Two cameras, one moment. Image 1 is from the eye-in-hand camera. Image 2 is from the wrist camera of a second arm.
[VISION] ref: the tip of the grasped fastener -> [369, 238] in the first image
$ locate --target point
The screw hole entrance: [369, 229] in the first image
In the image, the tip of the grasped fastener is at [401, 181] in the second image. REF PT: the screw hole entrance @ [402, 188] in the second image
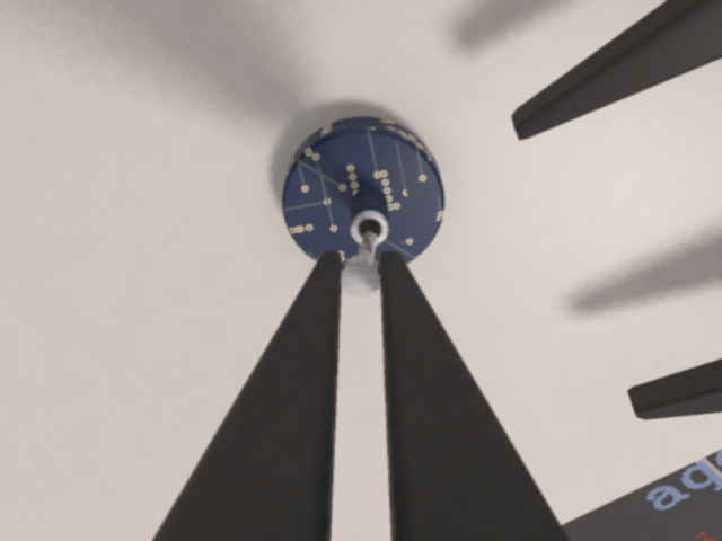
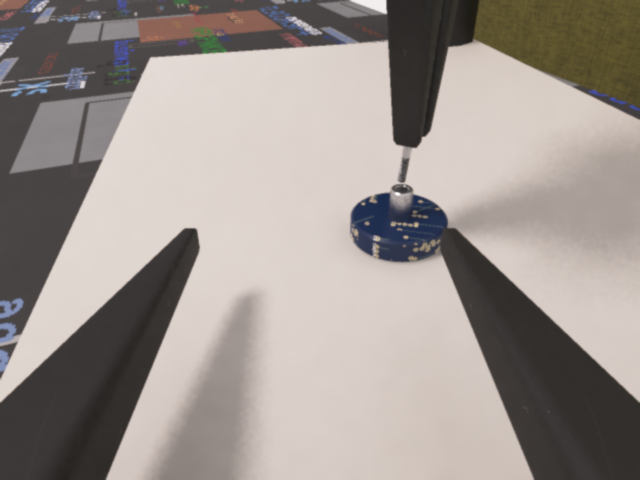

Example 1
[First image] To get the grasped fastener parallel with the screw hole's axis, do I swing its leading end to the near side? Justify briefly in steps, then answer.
If it were straight, the grasped fastener would be seen about 28° from end-on
It's seen about 25° from end-on
Its back end leans 28 - 25 = 3° to the near side, so its leading end points to the far side
Answer: Yes
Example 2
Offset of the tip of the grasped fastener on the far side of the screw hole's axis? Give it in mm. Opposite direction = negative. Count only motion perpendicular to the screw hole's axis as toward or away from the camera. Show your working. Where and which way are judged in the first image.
The first image: leading end at [369, 238], screw hole at [369, 229]
The second image: leading end at [401, 181], screw hole at [402, 188]
Let g be the gap along the axis, d the offset away from the first image's camera, and s the offset to the right in the first image
s ≈ -0.1 mm
In the first image it looks 1.7 mm out along the axis: 0.46 g + 0.89 d = 1.7
In the second image it looks 2.4 mm out along the axis: 0.88 g + 0.12 d - 0.47 s = 2.4
Solving: g = 2.6 mm, d = 0.6 mm
Answer: 0.6
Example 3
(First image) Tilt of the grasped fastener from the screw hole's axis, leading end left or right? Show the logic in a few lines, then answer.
Leading end at [369, 238]
10 mm back along its center line: [364, 260]
If it were straight, that would be at [370, 264]
The difference has a component of 5.6 px left
At about 5.46 px/mm, that's 5.6 / 5.46 = 1.0 mm
Its back end leans asin(1.0 / 10) = 6° that way, so its leading end points right
Answer: Right
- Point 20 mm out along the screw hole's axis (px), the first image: [371, 282]
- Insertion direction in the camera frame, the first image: [0.00, -0.51, 0.86]
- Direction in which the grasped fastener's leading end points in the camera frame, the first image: [0.10, -0.45, 0.89]
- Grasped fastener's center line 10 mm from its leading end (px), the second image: [406, 153]
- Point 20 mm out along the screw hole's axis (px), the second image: [407, 133]
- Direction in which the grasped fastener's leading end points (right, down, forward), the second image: [-0.08, 0.85, 0.53]
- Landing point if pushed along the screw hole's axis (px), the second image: [400, 188]
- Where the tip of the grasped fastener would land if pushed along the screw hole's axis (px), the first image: [369, 232]
